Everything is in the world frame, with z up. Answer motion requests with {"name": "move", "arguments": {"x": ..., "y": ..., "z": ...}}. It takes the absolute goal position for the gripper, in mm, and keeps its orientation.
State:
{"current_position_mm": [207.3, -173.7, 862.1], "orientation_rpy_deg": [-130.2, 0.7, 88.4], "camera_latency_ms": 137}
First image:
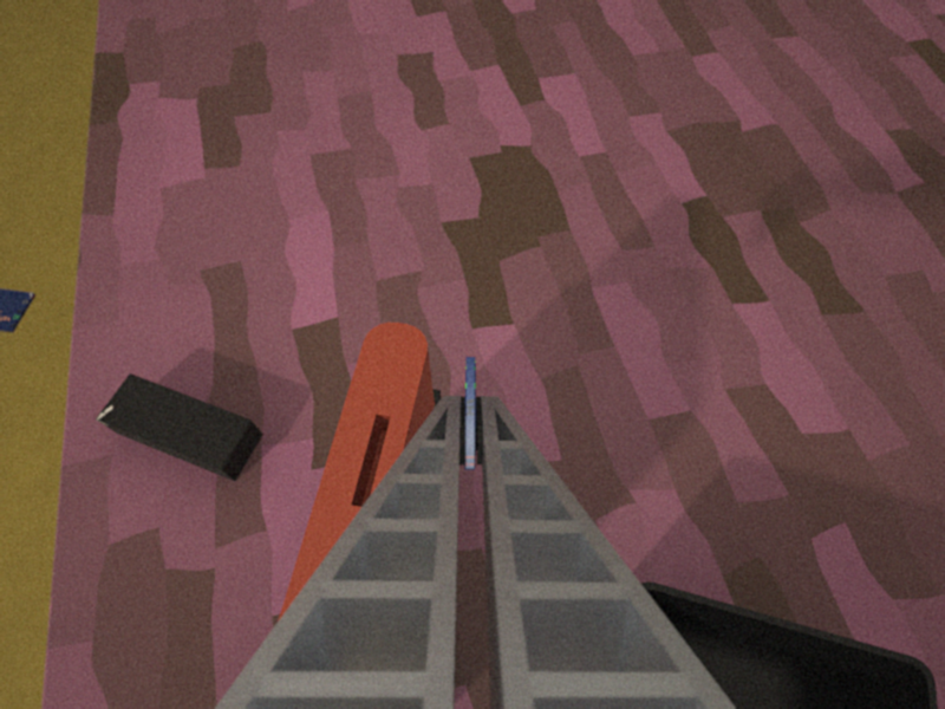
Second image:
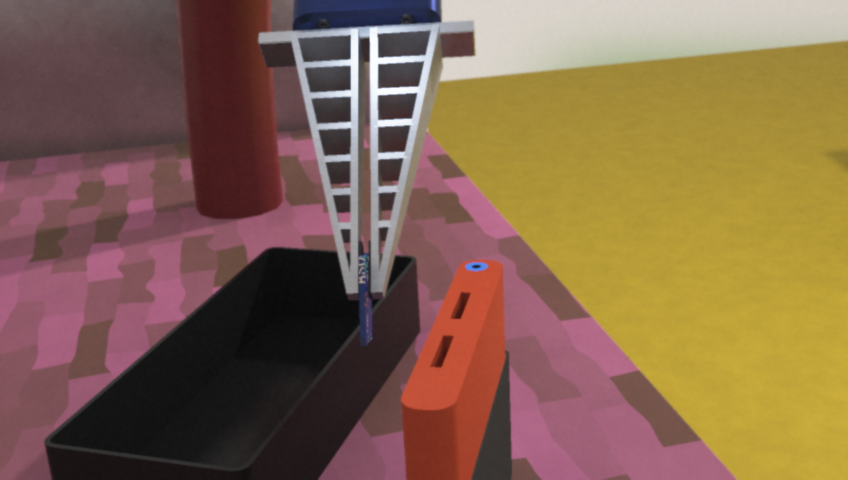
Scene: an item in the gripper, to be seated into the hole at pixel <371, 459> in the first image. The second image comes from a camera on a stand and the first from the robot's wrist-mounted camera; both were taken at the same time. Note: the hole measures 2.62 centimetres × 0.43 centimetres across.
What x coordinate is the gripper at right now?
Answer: 207.3 mm
